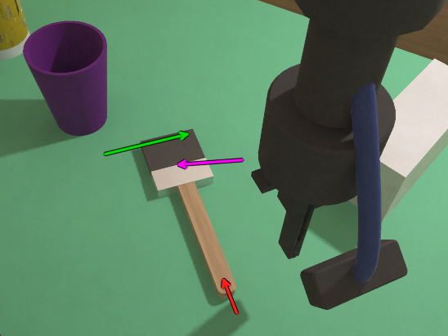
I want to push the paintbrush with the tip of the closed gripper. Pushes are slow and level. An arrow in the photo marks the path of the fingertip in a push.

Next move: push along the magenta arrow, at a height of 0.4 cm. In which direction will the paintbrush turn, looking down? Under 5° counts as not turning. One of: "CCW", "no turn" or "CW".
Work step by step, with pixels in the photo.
The push goes from (242, 159) to (178, 164).
In the photo, it goes mostly left.
The center of mass is at (186, 188).
The push's line passes above the center of mass.
Pushing left, above the center of mass, turns it counterclockwise.
Answer: CCW
